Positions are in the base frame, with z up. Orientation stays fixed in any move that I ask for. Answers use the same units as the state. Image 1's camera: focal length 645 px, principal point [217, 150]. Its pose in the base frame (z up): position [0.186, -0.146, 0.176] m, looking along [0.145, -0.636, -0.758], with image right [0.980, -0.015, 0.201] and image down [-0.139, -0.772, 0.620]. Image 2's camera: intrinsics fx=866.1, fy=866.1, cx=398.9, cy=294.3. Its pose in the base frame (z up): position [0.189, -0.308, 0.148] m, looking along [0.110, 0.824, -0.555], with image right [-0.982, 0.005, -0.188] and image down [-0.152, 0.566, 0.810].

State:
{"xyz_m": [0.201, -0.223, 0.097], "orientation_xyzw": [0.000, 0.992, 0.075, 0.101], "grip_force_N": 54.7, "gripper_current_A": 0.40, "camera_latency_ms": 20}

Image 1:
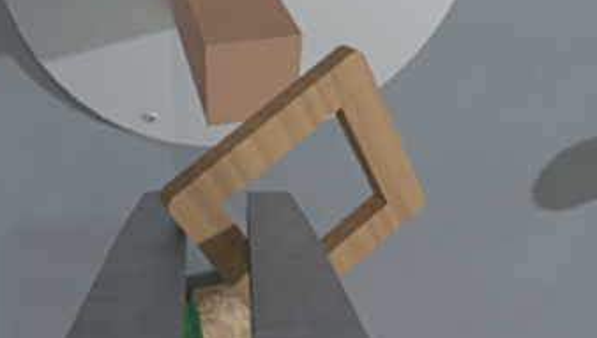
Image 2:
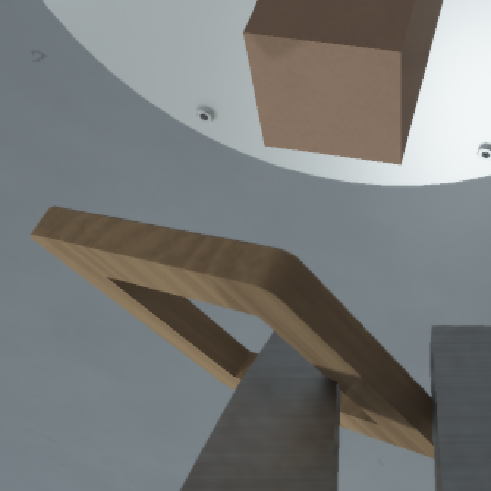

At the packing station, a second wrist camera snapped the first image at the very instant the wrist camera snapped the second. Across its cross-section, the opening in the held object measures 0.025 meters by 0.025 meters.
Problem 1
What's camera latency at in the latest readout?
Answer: 20 ms

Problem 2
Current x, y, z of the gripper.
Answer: [0.201, -0.223, 0.097]
